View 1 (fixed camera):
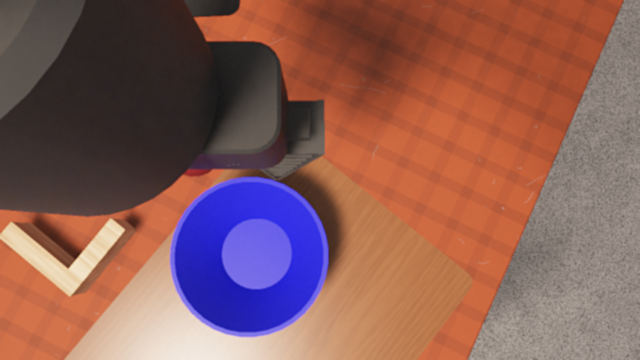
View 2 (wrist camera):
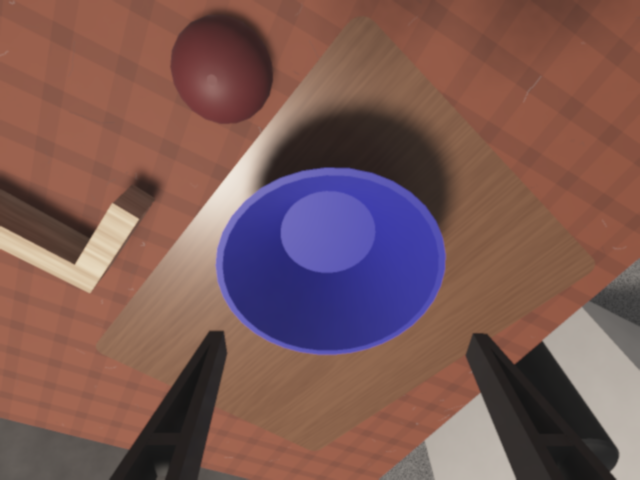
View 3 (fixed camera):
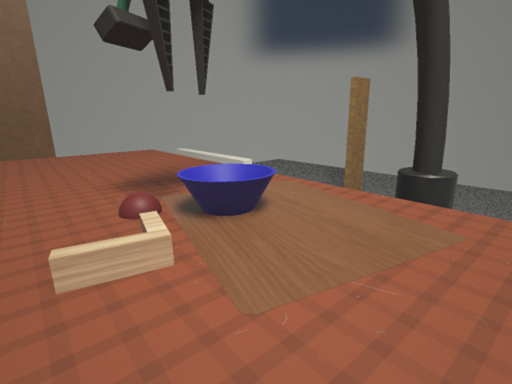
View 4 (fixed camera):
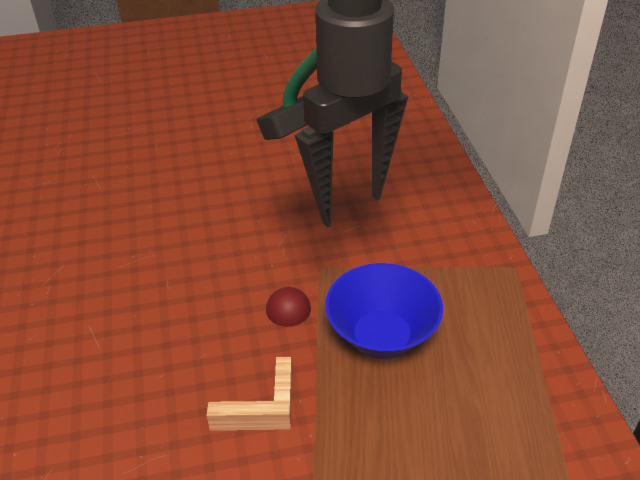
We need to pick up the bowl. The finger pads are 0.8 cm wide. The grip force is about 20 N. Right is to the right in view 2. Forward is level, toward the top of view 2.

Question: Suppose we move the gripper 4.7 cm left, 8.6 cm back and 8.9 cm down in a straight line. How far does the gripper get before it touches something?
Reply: All the way
